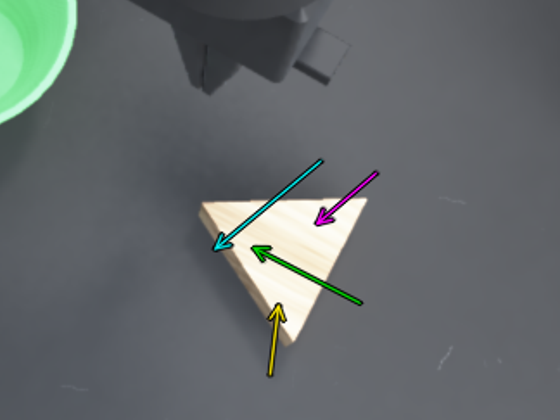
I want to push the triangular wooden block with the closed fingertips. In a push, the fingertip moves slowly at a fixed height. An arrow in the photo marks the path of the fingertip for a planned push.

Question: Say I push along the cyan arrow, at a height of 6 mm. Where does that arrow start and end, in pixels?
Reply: From (320, 161) to (215, 248)

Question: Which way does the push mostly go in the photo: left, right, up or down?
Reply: left

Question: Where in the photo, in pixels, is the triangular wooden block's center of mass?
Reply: (283, 252)

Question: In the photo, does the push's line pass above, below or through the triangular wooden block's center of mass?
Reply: Above it

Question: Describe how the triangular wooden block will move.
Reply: It slides, and turns counterclockwise by about 30° (seen from above).
